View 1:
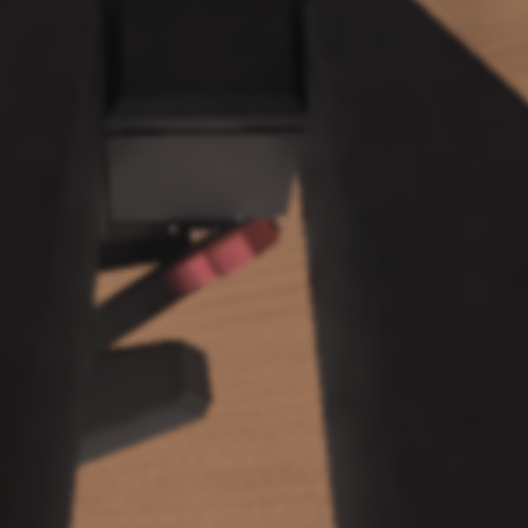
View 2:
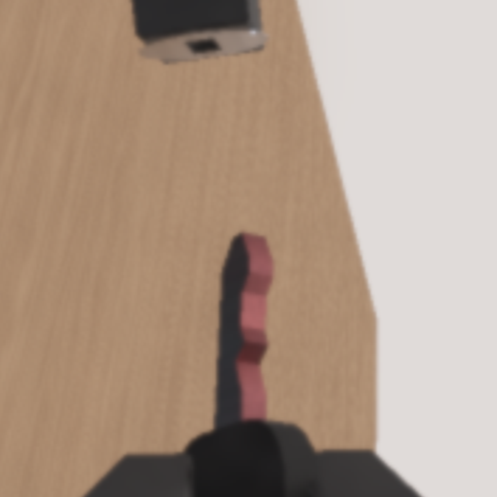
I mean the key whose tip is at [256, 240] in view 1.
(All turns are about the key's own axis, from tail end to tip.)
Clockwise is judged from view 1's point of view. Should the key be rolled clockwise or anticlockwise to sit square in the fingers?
Clockwise
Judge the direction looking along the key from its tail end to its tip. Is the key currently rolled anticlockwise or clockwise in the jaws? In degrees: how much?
28 degrees clockwise
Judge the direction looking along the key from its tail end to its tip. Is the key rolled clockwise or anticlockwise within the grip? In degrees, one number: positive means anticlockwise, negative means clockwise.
-28
